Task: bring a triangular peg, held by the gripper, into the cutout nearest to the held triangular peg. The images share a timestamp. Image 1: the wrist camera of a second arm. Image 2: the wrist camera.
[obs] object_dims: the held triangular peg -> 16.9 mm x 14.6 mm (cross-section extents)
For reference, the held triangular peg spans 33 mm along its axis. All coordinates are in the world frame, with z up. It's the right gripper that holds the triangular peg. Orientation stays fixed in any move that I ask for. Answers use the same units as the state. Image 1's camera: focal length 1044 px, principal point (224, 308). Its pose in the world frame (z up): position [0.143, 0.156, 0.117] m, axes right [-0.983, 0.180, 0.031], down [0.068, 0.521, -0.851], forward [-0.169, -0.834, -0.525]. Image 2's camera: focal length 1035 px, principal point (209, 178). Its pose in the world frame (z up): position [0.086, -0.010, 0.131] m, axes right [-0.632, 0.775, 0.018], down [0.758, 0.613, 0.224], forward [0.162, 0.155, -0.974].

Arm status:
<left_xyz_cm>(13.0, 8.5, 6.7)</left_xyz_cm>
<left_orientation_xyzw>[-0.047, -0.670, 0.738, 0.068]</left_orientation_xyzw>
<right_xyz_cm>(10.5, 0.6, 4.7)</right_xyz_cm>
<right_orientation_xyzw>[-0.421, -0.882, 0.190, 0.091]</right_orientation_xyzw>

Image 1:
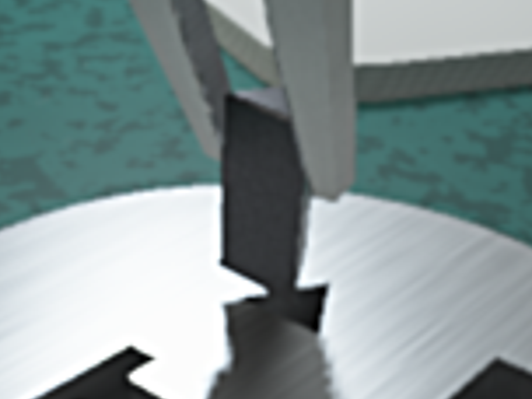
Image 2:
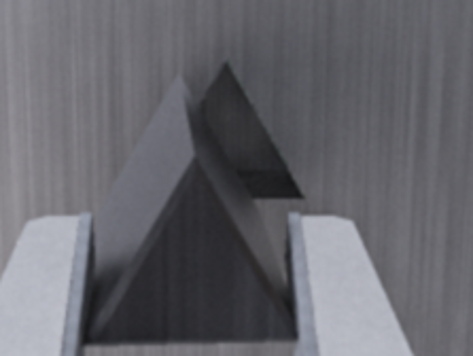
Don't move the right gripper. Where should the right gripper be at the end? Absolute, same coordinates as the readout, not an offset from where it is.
(10.5, 0.6, 4.7)
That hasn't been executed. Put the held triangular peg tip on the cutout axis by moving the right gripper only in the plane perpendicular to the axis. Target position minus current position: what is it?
(-0.3, 0.4, 0.0)
